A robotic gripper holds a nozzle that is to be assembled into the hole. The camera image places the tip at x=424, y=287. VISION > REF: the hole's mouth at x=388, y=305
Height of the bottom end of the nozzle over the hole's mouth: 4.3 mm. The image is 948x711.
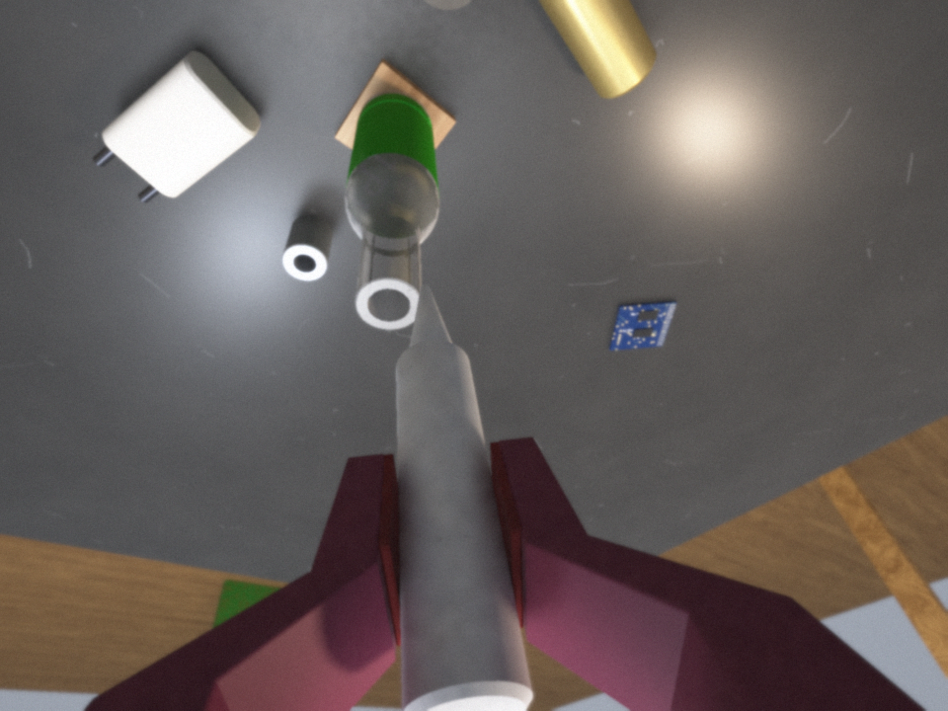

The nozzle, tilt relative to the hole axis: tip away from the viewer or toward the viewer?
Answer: Away
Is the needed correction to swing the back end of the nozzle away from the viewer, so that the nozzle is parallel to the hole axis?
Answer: Yes
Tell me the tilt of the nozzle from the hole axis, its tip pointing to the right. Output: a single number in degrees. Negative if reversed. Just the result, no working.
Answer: -2
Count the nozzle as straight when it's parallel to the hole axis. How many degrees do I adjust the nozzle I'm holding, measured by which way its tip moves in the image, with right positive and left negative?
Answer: 2°
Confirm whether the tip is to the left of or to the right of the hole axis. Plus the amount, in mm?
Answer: 8.8 mm right
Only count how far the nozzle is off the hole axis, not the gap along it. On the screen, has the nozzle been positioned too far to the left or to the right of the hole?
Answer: It has been positioned too far to the right.
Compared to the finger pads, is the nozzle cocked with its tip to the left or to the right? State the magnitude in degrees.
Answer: 0°
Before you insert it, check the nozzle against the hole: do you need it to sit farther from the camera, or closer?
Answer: Farther
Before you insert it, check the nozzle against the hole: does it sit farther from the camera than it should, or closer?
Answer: Closer
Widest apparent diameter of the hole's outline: 43 px
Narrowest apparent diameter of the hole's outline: 33 px
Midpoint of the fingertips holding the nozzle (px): x=446, y=493
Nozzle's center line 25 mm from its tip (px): x=431, y=353
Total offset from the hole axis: 12.7 mm
